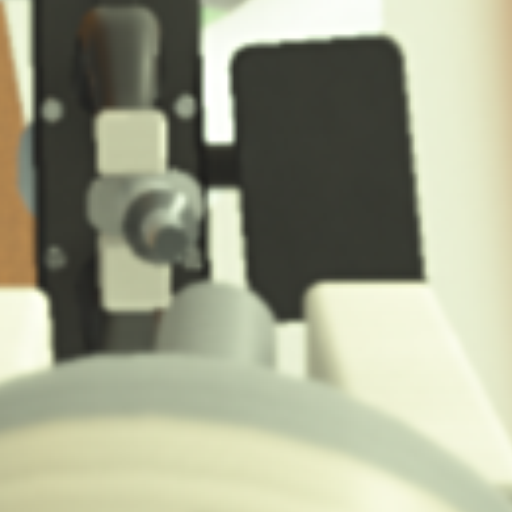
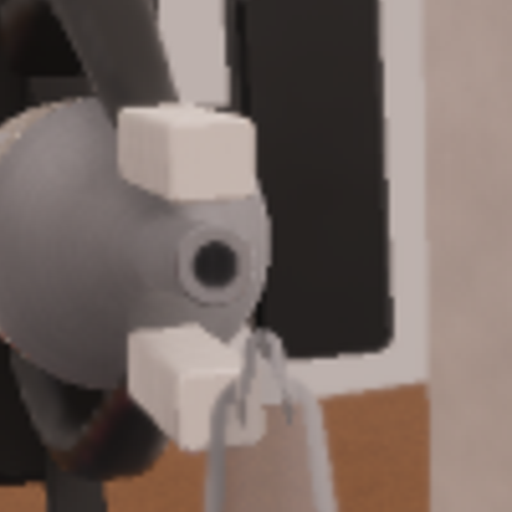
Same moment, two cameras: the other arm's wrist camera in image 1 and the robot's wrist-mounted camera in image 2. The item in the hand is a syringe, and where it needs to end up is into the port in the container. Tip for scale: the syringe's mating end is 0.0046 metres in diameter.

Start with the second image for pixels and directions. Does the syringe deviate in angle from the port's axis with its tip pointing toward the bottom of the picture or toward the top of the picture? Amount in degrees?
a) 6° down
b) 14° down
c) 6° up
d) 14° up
d
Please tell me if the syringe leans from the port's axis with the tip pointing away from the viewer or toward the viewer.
Away
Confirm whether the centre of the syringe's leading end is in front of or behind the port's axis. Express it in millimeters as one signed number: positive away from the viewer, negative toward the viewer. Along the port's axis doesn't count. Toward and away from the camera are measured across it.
-0.8
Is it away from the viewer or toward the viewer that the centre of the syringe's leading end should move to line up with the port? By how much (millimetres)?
0.8 mm away
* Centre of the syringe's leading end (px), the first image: (171, 243)
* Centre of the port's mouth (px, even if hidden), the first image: (218, 333)
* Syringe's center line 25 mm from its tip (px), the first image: (158, 224)
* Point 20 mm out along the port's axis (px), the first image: (225, 236)
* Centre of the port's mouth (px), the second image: (215, 265)
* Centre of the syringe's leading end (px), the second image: (263, 349)
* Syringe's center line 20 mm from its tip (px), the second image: (265, 419)
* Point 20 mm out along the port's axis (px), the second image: (272, 279)
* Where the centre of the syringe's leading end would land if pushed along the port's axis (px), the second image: (191, 320)
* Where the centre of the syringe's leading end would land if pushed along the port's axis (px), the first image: (147, 367)
